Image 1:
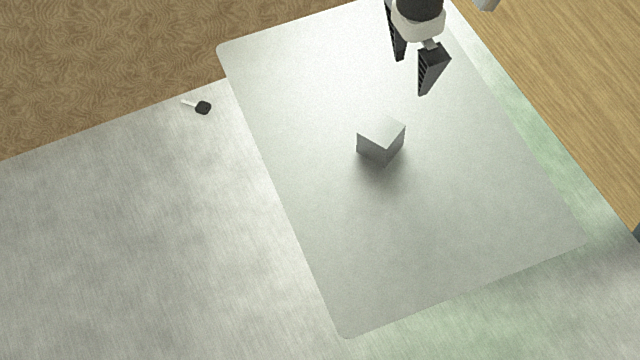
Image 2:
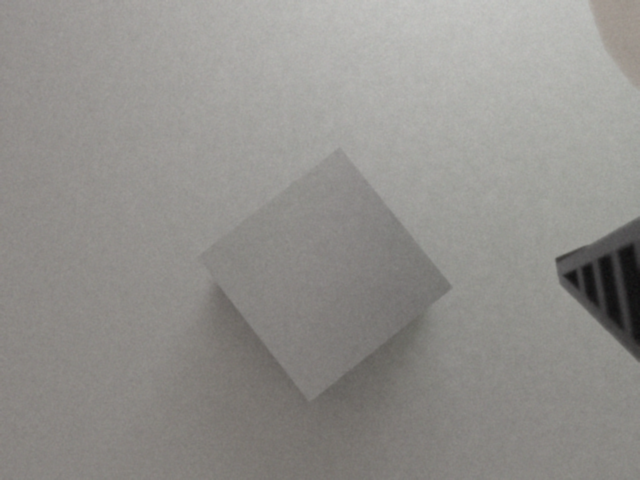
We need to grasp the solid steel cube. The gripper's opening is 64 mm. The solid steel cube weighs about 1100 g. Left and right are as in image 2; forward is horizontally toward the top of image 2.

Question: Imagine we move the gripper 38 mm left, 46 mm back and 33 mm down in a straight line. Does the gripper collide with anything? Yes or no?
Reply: No
